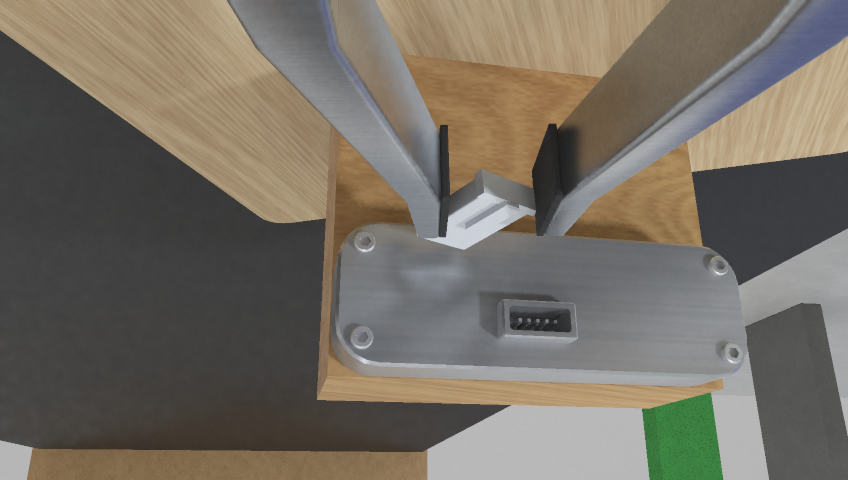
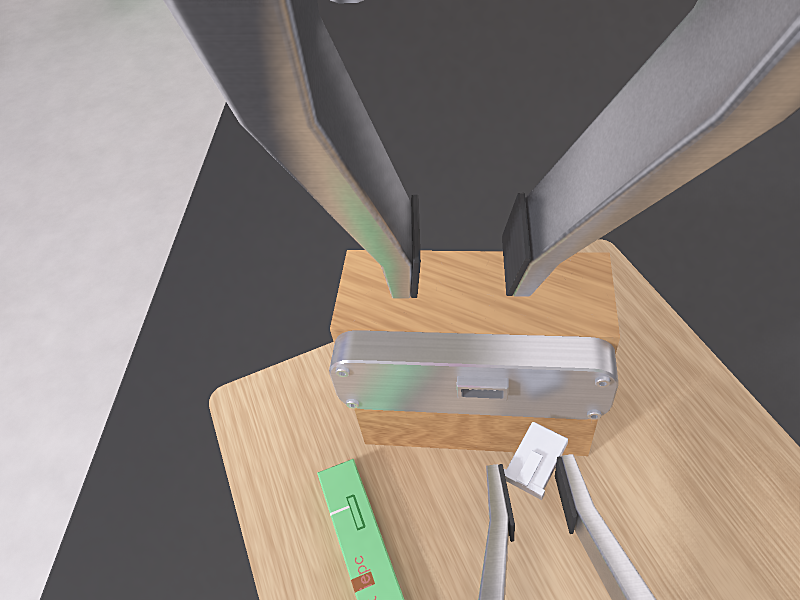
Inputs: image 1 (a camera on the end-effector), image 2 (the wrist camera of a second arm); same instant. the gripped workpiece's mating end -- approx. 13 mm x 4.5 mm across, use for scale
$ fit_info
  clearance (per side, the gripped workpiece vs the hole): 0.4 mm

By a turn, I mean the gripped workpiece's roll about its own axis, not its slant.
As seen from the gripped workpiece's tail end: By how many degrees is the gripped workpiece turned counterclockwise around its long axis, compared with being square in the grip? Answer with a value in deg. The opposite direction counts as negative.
3

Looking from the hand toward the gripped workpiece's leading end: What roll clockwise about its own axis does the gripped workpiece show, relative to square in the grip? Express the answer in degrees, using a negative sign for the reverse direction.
-3

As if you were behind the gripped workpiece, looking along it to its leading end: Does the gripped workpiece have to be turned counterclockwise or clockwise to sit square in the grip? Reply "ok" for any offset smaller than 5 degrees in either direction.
ok

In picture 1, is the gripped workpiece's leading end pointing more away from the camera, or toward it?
away
